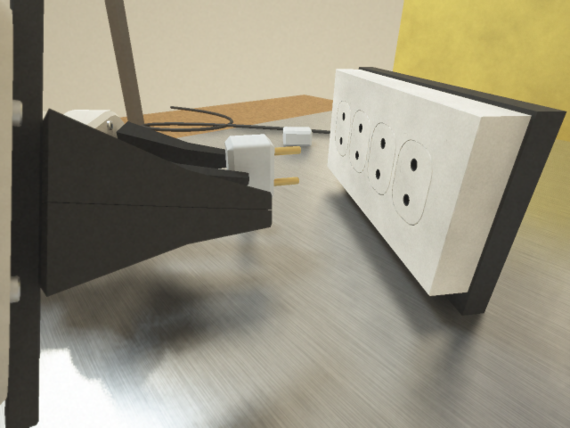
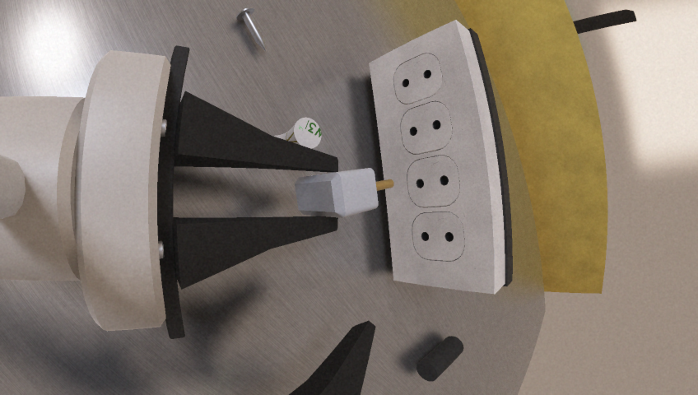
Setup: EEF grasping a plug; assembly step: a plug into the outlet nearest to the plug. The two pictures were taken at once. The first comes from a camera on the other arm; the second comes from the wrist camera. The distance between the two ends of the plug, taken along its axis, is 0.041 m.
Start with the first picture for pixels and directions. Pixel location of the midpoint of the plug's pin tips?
(299, 165)
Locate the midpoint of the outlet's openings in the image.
(380, 159)
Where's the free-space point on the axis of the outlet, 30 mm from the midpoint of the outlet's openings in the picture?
(331, 160)
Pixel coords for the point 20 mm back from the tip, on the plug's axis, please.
(265, 168)
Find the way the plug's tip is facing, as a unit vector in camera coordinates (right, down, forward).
[0.97, -0.11, 0.23]
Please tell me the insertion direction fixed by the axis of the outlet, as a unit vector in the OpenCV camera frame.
[0.99, -0.06, 0.16]
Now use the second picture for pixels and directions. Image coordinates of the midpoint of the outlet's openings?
(431, 182)
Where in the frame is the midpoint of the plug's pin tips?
(377, 184)
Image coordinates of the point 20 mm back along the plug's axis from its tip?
(349, 189)
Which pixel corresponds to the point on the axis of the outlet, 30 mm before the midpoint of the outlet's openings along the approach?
(403, 183)
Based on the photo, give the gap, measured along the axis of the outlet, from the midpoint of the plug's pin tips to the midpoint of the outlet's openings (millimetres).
48.8
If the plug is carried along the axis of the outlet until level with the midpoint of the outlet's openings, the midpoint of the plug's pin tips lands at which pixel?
(428, 181)
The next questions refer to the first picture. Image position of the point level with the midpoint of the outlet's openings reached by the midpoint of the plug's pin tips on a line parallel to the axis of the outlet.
(378, 162)
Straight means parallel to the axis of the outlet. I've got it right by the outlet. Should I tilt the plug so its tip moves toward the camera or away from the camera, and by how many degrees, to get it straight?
Tip toward the camera, 5°
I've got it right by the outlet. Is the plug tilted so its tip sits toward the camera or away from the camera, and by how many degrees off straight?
Tip away from the camera, 5°
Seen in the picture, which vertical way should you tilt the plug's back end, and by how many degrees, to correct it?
Up, 2°
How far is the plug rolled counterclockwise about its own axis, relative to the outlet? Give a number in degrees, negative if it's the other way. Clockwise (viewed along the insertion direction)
-4
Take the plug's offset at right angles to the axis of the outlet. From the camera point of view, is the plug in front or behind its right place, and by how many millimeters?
Behind, 1.8 mm
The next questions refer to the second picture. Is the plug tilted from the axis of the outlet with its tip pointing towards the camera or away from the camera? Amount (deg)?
0 deg
